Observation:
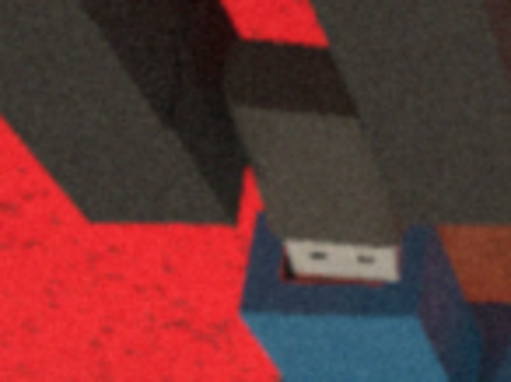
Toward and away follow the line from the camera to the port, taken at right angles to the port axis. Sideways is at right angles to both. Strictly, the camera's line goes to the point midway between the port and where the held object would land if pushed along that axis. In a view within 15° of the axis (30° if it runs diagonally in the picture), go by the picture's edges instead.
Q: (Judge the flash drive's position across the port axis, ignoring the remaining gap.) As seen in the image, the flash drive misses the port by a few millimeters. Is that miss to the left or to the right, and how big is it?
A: To the right, 1.6 mm

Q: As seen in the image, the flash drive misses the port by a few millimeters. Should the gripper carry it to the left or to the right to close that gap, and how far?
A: To the left, 1.6 mm

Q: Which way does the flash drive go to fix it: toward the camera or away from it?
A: Away from the camera, 5.2 mm.

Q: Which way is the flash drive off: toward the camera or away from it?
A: Toward the camera, 5.2 mm.

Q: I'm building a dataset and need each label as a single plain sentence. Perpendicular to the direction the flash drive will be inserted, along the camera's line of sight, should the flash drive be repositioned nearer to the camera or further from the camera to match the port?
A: It should be repositioned further from the camera.

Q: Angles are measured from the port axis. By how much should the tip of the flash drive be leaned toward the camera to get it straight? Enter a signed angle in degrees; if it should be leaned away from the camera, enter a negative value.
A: 11.1°

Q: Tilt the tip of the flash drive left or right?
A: Right

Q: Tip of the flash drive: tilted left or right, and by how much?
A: Left by 5.8°
